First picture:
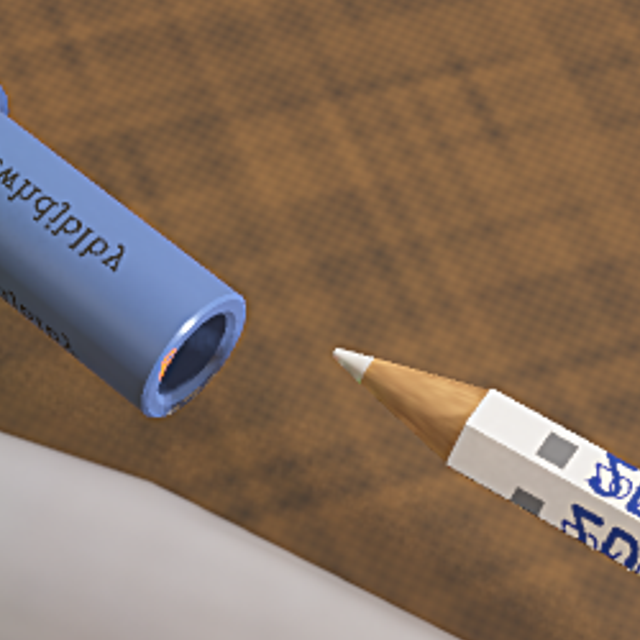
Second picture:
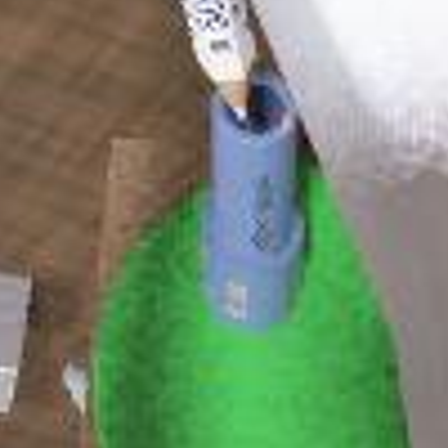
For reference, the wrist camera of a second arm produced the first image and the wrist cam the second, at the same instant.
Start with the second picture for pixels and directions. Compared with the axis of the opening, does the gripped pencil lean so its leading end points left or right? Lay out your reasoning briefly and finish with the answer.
Leading end at (241, 115)
20 mm back along its center line: (221, 32)
If it were straight, that would be at (243, 31)
The difference has a component of 21.9 px left
At about 6.84 px/mm, that's 21.9 / 6.84 = 3.2 mm
Its rear end leans asin(3.2 / 20) = 9° that way, so its leading end points right
Answer: right
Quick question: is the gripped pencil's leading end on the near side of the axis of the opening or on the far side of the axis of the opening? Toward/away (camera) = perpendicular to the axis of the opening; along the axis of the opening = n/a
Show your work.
The second picture: leading end at (241, 115), opening at (255, 104)
The first picture: leading end at (334, 352), opening at (196, 358)
Let g be the gap along the axis, d the offset away from the second picture's camera, and s the offset to the right in the second picture
s ≈ -2.1 mm
In the second picture it looks -1.7 mm out along the axis: 0.58 g + 0.81 d + 0.01 s = -1.7
In the first picture it looks 9.4 mm out along the axis: 0.94 g + 0.3 d - 0.19 s = 9.4
Solving: g = 13.3 mm, d = -11.6 mm
Answer: near side
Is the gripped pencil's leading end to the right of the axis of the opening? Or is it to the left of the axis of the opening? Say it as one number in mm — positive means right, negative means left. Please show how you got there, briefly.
Leading end at (241, 115), opening at (255, 104)
Gap along the axis ≈ 13.3 mm
Pushed straight in, it lands at (241, 166)
Its miss has a component of 13.1 px left
Scale that way ≈ 6.1 px/mm
Offset = 13.1 / 6.1 = 2.1 mm
Answer: -2.1
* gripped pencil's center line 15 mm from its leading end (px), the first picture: (480, 433)
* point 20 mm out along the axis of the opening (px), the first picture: (354, 483)
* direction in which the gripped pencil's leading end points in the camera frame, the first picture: [-0.81, -0.51, 0.30]
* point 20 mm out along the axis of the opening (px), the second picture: (257, 27)
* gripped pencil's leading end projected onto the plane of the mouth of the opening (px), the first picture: (225, 269)
